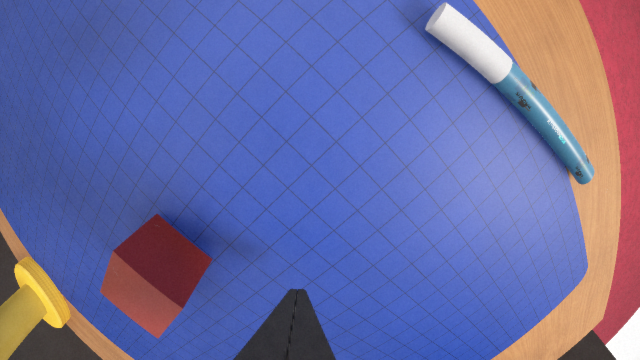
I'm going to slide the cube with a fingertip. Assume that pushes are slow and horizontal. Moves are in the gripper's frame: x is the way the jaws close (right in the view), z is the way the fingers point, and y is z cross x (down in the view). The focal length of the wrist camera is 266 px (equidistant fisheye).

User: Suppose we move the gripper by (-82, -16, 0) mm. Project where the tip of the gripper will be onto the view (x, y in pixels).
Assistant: (140, 248)

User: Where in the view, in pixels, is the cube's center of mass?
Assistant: (154, 276)

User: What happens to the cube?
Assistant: It slides, and turns counterclockwise by about 20° (seen from above).
